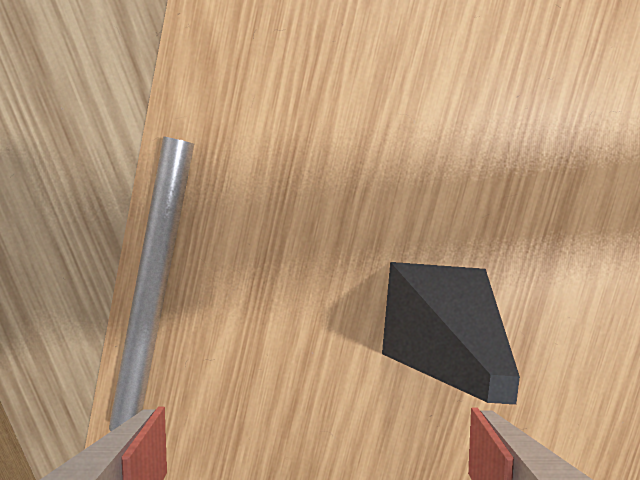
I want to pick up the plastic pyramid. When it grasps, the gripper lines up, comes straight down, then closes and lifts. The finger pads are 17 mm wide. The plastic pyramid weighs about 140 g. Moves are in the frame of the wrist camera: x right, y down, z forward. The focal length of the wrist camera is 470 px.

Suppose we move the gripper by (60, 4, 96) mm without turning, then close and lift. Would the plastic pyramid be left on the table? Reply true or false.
false
